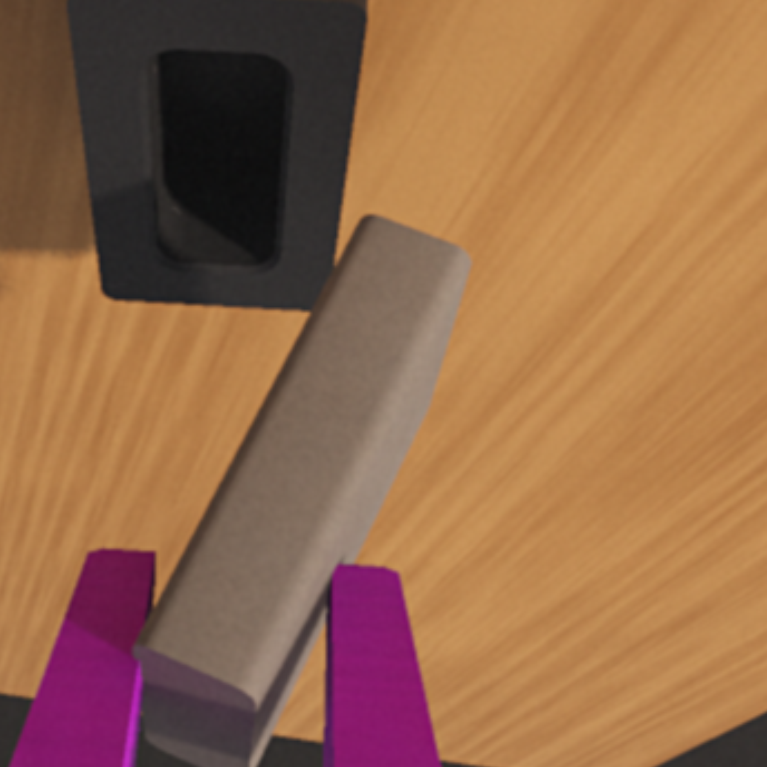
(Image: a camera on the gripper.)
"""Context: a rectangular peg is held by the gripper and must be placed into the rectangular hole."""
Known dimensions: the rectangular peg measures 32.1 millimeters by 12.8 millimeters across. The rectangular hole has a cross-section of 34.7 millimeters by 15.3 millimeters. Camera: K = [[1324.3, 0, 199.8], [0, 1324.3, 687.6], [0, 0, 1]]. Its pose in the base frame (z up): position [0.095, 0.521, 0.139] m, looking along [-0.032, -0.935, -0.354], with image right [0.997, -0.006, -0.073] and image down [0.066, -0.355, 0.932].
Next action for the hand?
Swing the rectangular peg's rear end 21 degrees right, pivoting on its tip. Shift the rectangular peg 22.0 mm left and 2.7 mm to the near side. Then guide it straight in.
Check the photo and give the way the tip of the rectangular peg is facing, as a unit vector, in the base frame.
[0.36, 0.02, -0.93]
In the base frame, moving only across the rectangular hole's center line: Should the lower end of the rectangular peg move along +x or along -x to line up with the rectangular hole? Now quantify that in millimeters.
22.0 mm -x
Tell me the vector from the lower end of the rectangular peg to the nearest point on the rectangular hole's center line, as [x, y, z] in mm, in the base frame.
[-22.0, 2.0, 0.0]
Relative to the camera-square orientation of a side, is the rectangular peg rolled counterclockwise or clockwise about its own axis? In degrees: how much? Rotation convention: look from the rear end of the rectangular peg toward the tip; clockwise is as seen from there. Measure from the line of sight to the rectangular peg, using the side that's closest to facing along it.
8 degrees counterclockwise
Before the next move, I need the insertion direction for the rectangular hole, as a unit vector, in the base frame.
[0.00, 0.00, -1.00]
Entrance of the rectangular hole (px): (215, 174)
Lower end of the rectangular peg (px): (396, 322)
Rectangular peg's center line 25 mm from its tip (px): (307, 498)
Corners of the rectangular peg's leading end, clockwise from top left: (360, 208), (475, 251), (426, 416), (333, 379)
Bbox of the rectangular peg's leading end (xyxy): [333, 208, 475, 416]
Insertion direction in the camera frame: [0.07, -0.93, 0.35]
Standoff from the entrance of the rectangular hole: 18.0 mm
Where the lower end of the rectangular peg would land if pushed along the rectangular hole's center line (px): (399, 196)
